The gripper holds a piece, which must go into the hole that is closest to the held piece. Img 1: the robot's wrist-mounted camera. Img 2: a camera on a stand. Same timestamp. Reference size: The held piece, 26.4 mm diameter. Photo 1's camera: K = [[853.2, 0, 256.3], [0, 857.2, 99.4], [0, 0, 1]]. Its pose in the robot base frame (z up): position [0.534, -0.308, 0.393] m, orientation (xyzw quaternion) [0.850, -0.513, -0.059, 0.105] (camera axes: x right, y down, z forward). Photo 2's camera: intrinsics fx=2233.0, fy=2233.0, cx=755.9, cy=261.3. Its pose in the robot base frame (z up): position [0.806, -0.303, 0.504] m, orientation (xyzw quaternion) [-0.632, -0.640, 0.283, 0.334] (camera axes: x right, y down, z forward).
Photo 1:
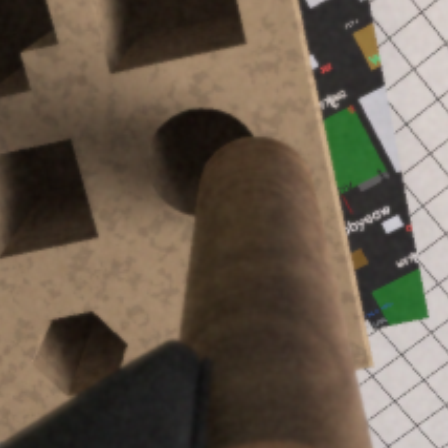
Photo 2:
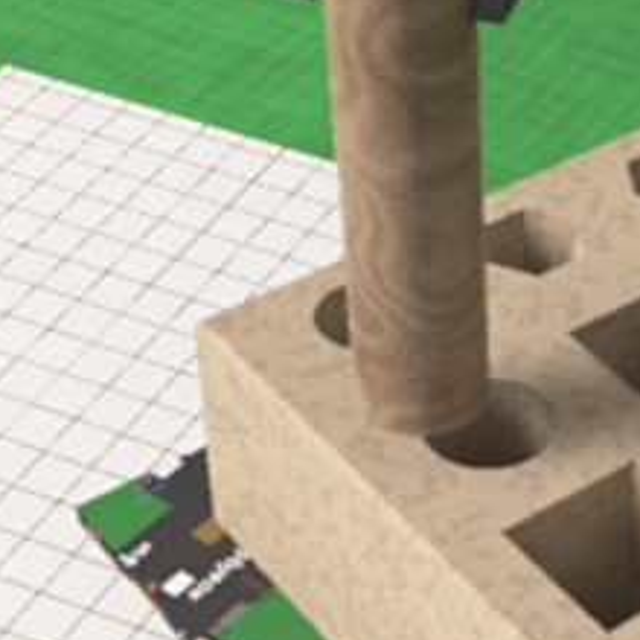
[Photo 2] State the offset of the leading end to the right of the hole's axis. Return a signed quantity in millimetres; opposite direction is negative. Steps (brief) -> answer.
Leading end at (423, 391), hole at (488, 422)
Gap along the axis ≈ 10.3 mm
Pushed straight in, it lands at (424, 430)
Its miss has a component of 64.7 px to the left
Scale that way ≈ 5.03 px/mm
Offset = 64.7 / 5.03 = 12.9 mm
So: -12.9
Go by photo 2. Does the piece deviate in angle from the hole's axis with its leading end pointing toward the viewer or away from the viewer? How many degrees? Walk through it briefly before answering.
If it were straight, the piece would be seen about 48° from end-on
It's seen about 50° from end-on
Its rear end leans 50 - 48 = 2° away from the viewer, so its leading end points toward the viewer
So: Toward, 2°
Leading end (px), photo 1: (256, 191)
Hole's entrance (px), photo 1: (203, 163)
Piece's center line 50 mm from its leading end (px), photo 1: (261, 297)
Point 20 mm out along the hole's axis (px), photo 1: (199, 191)
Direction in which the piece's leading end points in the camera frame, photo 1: [-0.02, -0.27, 0.96]
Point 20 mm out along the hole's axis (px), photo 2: (488, 347)
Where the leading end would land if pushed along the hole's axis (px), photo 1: (255, 176)
